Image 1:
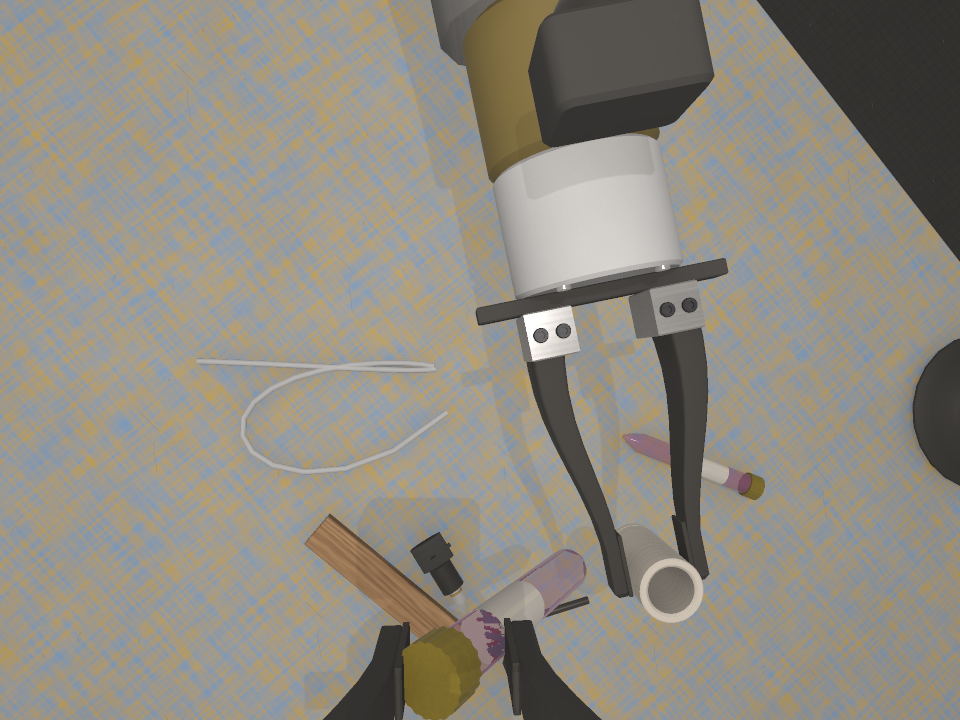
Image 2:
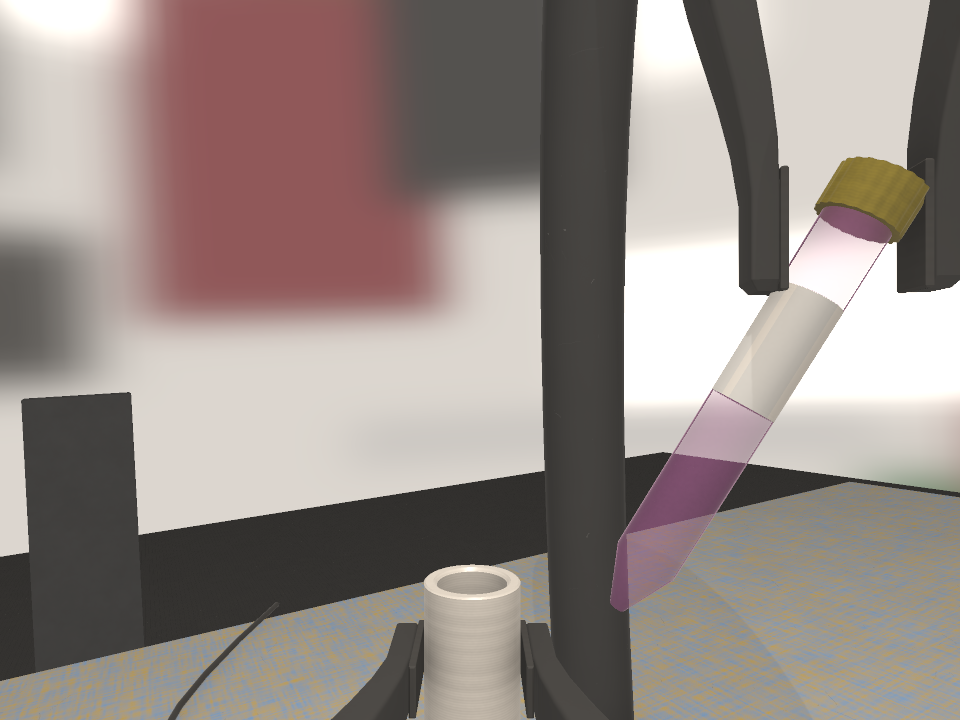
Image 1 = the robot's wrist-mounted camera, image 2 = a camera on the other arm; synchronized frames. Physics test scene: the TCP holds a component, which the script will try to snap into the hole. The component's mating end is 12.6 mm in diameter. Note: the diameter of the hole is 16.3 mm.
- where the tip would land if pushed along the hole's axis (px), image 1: (578, 558)
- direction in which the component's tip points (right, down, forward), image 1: [0.47, 0.02, 0.88]
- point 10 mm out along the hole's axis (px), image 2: (472, 536)
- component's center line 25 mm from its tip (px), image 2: (681, 503)
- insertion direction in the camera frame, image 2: [0.00, 1.00, 0.00]
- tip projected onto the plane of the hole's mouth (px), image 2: (616, 610)

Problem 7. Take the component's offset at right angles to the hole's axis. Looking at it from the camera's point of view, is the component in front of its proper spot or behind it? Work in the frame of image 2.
front

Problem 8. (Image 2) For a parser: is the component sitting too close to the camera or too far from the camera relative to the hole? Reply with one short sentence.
It is too close to the camera.
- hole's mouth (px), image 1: (672, 591)
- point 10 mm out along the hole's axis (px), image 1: (682, 602)
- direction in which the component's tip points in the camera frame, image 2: [-0.48, 0.87, 0.12]
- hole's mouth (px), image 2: (472, 579)
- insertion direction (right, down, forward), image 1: [-0.04, 0.00, 1.00]

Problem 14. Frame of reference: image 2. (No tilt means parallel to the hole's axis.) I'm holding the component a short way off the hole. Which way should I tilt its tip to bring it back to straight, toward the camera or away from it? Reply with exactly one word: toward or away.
toward

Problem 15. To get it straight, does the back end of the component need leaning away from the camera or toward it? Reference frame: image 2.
Away from the camera
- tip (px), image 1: (579, 559)
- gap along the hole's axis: 0.9 mm
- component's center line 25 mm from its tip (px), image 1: (552, 580)
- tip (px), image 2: (616, 606)

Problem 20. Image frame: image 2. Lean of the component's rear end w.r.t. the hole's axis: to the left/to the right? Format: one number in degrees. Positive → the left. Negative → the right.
-30

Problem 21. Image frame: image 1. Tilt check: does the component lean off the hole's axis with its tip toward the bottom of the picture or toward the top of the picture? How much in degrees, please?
down, 1°

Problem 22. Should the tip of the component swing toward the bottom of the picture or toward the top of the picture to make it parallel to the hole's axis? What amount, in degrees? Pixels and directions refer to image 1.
up, 1°
